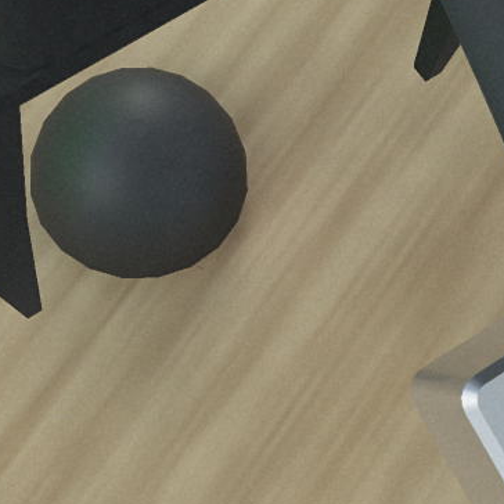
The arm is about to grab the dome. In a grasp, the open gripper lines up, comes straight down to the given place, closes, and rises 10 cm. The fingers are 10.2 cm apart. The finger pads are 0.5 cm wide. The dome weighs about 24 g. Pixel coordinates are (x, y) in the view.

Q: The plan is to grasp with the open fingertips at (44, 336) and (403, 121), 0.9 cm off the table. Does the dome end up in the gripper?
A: No
